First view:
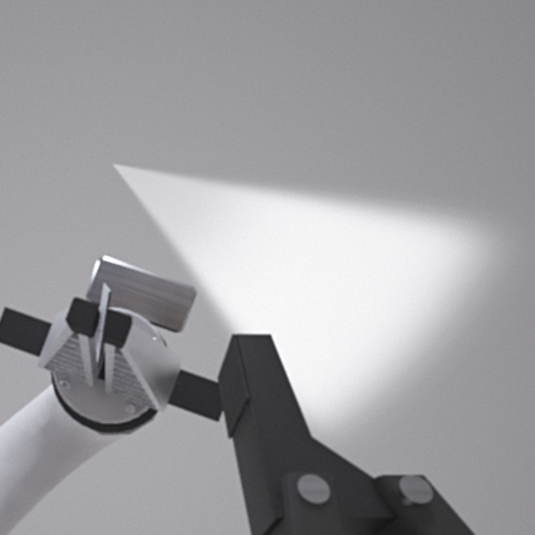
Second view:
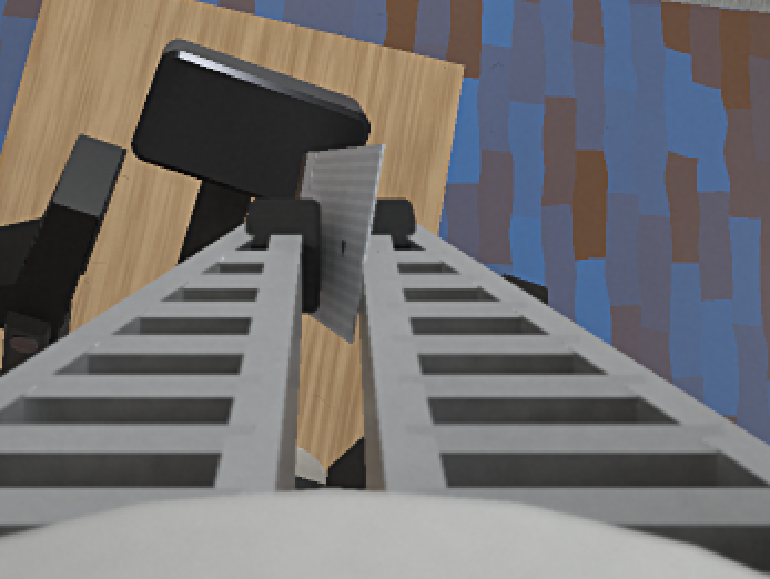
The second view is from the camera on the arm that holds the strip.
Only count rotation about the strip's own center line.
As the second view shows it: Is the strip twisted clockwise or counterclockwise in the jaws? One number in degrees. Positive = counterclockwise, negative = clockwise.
-10

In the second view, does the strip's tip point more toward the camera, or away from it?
away
